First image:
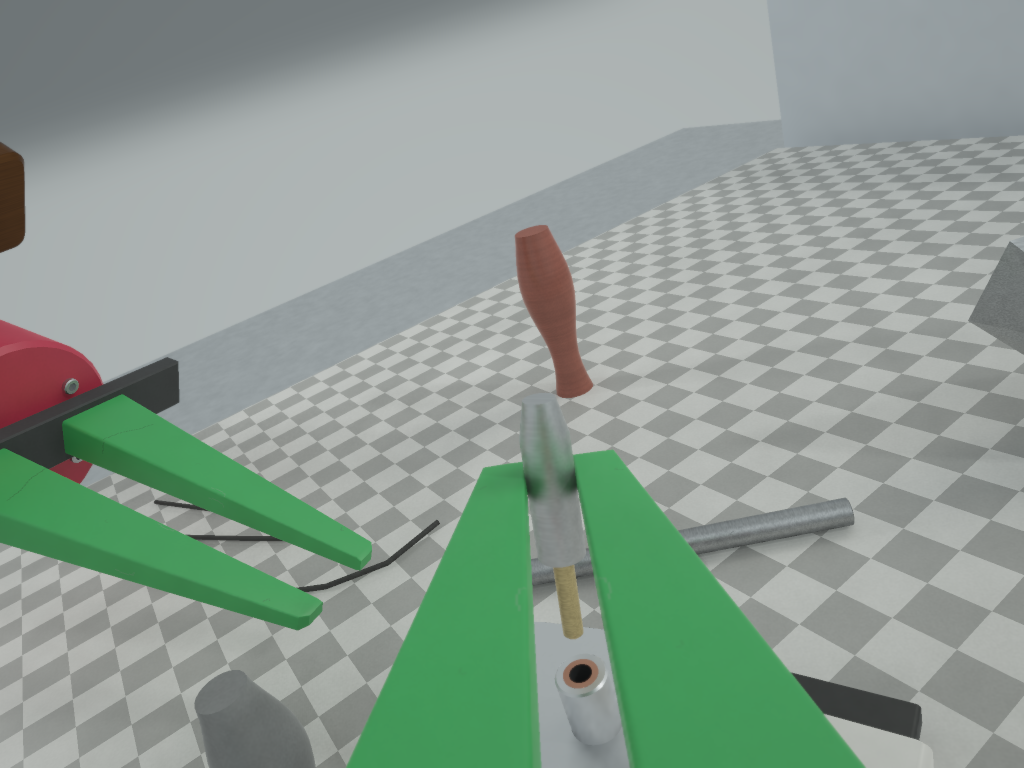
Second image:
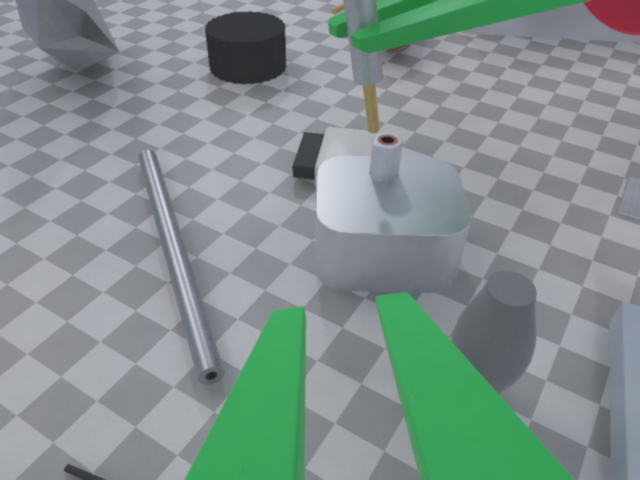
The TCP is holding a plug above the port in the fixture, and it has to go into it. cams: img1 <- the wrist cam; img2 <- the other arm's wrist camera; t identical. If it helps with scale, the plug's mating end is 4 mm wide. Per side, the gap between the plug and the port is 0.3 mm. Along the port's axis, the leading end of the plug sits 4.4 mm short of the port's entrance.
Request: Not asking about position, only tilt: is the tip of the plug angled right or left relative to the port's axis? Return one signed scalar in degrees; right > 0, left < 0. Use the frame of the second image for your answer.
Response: 10
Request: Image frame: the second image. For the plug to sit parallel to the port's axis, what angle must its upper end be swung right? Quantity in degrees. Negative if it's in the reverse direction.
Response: 10
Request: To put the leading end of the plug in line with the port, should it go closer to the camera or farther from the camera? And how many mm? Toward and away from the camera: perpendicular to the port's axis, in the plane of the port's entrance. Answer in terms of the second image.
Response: 2.7 mm farther
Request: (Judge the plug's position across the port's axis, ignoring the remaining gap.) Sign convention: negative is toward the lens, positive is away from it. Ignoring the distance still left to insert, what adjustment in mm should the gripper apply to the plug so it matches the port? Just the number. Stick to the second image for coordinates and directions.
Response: 2.7
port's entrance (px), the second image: [387, 140]
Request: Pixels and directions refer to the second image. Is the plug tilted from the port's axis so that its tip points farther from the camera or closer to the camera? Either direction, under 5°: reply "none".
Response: none
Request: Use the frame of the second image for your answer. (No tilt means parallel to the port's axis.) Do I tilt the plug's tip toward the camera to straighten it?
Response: No.
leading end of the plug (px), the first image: [573, 634]
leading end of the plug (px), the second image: [374, 131]
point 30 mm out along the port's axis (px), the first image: [539, 550]
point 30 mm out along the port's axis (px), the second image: [397, 53]
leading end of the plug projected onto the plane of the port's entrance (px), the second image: [372, 143]
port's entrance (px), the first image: [580, 673]
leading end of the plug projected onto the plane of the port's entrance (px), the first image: [579, 651]
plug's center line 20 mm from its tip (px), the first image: [560, 544]
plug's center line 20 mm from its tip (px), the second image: [367, 73]
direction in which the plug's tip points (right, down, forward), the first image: [0.15, 0.94, 0.30]
